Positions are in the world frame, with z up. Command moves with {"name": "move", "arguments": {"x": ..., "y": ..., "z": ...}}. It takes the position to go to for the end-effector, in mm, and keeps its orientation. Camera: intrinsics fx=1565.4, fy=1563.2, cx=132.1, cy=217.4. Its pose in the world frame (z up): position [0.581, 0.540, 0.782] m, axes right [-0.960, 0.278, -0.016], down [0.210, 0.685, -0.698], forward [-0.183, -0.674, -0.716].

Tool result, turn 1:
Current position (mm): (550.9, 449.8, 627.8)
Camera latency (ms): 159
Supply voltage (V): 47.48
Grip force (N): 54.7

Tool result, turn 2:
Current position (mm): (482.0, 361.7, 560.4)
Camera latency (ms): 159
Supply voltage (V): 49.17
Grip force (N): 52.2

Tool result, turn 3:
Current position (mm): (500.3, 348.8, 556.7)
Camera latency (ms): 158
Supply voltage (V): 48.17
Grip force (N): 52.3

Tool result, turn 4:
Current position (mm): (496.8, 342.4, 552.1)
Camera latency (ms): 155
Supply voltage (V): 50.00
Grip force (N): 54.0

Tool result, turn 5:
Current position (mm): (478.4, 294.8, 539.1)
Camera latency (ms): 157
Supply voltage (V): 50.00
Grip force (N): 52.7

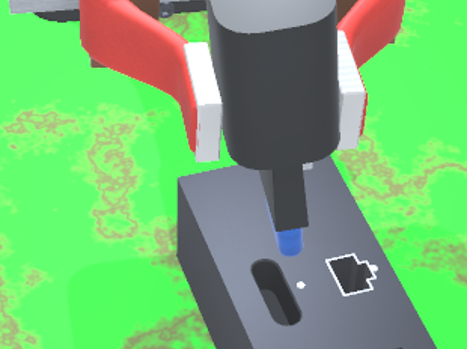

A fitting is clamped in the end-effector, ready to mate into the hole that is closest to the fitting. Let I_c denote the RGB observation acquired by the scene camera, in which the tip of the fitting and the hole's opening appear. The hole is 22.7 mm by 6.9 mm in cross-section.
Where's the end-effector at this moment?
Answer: (478.4, 294.8, 539.1)
